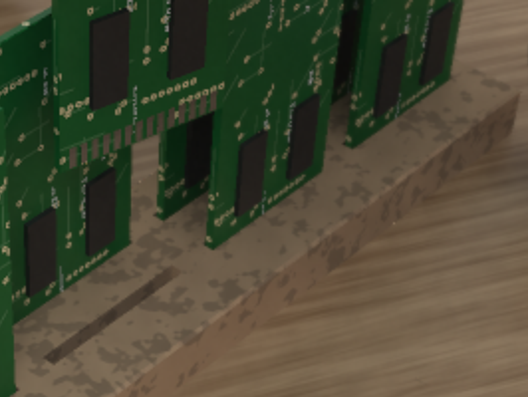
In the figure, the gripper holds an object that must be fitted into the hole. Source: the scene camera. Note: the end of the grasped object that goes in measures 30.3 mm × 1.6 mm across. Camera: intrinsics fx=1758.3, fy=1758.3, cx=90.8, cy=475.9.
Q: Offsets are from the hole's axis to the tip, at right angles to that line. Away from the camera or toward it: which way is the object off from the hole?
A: away
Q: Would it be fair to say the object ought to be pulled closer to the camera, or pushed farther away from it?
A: pulled
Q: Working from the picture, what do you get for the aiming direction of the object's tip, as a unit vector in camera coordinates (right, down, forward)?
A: [0.00, 0.68, 0.74]
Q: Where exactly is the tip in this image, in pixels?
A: (140, 138)
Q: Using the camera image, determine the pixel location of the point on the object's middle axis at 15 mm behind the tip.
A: (142, 54)
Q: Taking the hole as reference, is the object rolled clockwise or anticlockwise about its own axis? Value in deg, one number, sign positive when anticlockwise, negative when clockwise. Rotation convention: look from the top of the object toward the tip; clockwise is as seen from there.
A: -13
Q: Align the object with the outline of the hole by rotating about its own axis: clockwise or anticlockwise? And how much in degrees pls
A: 13 degrees anticlockwise
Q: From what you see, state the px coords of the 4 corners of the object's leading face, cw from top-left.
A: (54, 169), (216, 103), (222, 108), (60, 174)
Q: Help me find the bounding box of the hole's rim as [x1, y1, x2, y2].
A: [42, 265, 183, 364]
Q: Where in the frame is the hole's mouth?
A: (114, 313)
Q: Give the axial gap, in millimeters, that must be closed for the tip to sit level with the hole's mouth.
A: 31.2 mm
